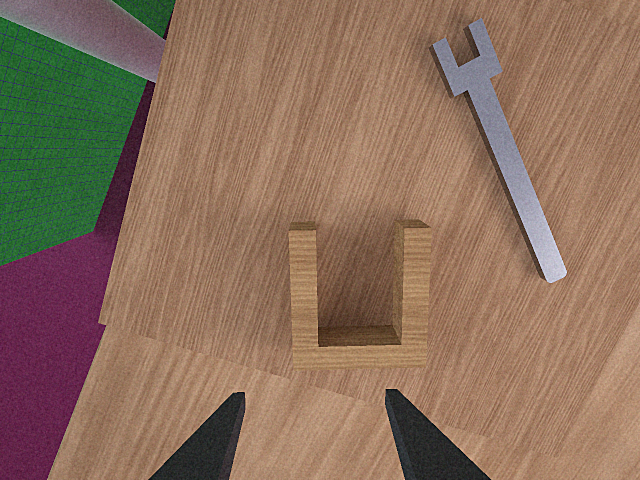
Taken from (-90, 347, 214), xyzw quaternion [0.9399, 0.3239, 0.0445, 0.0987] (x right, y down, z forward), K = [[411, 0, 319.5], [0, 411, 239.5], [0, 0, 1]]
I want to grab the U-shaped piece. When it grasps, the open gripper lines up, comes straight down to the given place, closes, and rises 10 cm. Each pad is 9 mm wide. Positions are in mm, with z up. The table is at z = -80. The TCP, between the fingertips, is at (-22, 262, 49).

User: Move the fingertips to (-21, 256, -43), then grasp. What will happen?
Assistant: The fingers miss it, and close on air.
